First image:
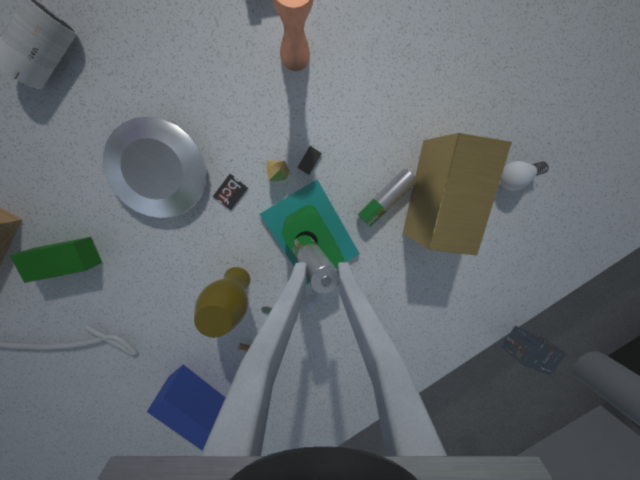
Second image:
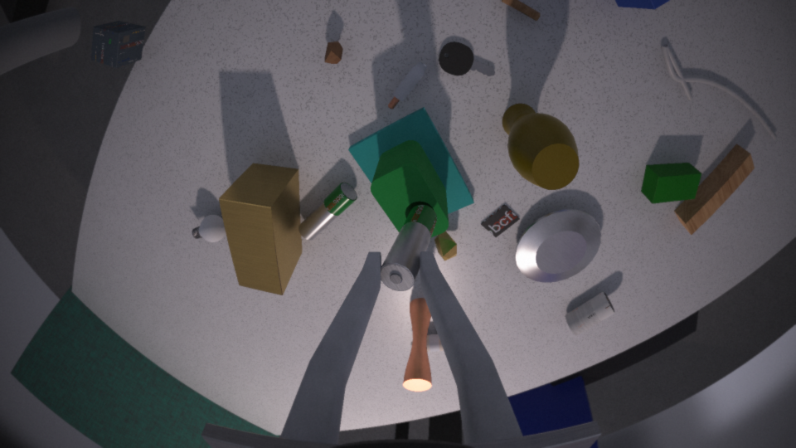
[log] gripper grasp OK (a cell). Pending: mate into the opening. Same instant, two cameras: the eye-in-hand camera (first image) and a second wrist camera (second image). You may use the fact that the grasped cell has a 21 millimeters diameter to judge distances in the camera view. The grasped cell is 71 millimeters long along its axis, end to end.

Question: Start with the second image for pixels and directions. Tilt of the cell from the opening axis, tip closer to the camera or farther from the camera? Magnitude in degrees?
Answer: Farther, 4 degrees
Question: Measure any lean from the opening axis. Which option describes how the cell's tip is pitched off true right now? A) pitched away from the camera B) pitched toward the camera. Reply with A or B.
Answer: A
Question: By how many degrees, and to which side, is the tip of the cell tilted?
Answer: 12° to the right
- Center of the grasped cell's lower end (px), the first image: (303, 246)
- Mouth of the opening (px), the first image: (306, 242)
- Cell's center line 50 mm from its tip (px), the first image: (318, 268)
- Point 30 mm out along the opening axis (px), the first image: (307, 252)
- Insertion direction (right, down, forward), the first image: [-0.07, -0.26, 0.96]
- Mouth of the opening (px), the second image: (419, 213)
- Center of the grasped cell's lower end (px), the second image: (423, 217)
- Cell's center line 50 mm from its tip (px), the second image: (405, 257)
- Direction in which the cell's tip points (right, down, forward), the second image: [0.28, -0.51, 0.81]
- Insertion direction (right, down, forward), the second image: [0.08, -0.58, 0.81]
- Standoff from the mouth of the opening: 0.0063 m
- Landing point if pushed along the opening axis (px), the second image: (423, 212)
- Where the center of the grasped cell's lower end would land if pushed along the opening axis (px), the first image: (303, 244)
